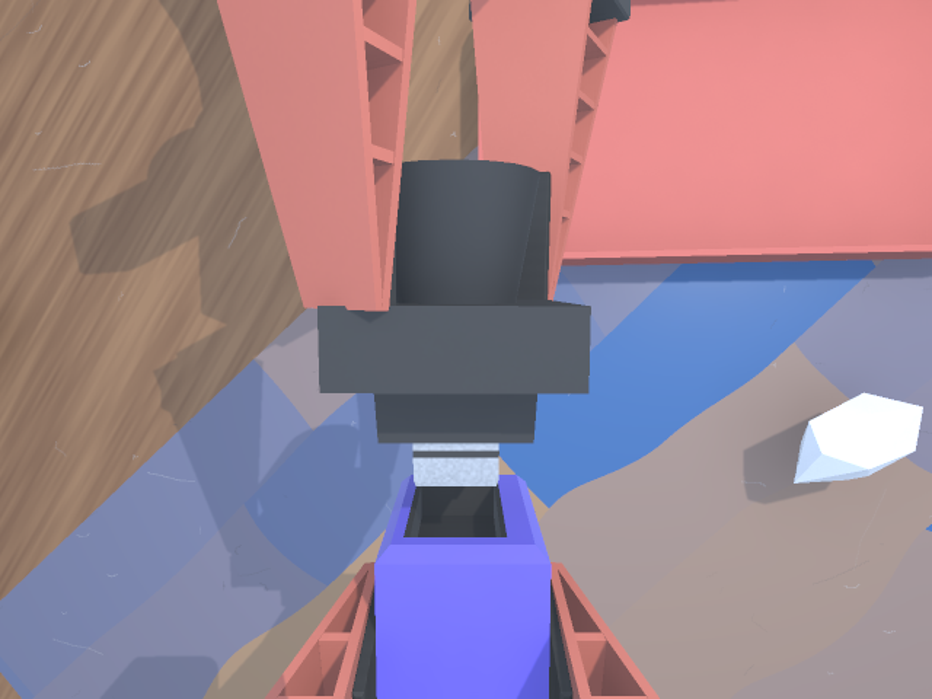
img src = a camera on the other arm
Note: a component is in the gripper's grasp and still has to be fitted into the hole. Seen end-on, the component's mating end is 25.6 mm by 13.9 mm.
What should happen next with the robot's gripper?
It's lined up and straight, so guide it straight in.

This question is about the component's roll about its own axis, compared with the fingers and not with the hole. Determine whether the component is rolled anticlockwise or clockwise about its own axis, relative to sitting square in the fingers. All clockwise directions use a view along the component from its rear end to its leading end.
anticlockwise

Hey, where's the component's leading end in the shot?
[457, 463]

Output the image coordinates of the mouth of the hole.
[456, 504]

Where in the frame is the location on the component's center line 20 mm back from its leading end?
[457, 356]

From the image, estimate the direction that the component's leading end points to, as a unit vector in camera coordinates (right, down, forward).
[0.00, 0.99, 0.11]

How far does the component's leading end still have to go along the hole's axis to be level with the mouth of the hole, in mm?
7.9 mm

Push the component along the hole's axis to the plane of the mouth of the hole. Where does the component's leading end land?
[457, 504]
